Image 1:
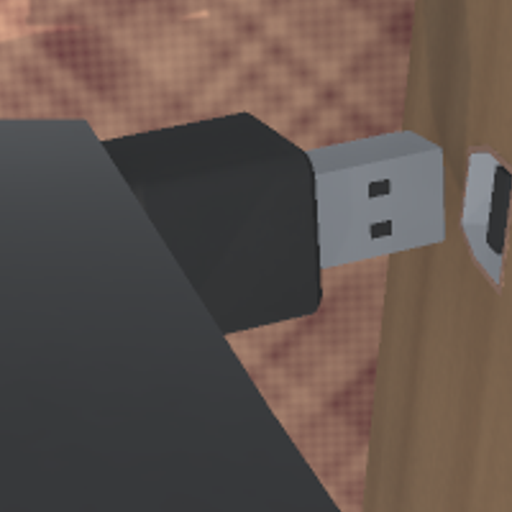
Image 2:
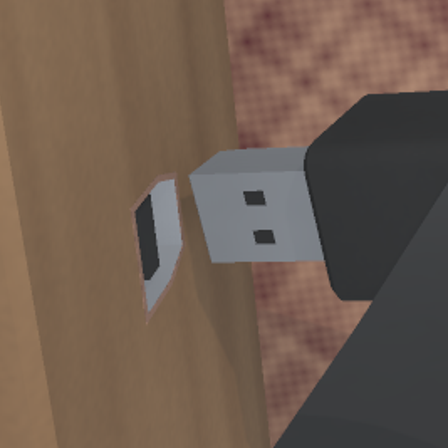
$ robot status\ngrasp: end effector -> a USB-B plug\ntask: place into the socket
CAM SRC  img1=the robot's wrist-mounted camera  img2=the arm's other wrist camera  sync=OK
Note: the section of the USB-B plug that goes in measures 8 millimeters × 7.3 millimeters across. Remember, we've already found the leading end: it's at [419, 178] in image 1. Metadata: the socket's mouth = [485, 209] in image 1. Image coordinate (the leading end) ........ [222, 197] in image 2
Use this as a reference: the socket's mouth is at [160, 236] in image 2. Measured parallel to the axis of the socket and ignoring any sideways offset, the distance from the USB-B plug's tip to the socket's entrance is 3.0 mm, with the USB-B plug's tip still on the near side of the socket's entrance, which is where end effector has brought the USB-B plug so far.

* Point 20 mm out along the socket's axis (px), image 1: [220, 202]
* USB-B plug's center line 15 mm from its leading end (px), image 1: [249, 215]
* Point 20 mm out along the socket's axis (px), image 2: [414, 227]
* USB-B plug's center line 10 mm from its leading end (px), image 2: [328, 194]
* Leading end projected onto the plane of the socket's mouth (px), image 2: [187, 199]
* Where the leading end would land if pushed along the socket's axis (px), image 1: [456, 178]
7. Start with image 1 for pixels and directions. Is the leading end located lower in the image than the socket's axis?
No
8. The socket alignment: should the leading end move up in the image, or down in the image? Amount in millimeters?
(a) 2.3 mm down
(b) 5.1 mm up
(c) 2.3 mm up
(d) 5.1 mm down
a
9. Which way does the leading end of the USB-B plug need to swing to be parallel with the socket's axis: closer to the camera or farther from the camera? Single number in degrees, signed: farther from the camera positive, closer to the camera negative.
-11
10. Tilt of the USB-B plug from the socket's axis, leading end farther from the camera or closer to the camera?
Farther
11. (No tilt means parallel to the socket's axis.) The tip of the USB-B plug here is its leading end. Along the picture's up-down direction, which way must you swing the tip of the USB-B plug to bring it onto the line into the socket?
Downward
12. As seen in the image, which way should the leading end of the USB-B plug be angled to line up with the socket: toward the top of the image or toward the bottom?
bottom
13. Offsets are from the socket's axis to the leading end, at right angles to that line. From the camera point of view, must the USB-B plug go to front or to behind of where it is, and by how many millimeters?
To front, 5.8 mm
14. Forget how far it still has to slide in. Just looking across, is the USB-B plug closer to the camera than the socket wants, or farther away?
farther away
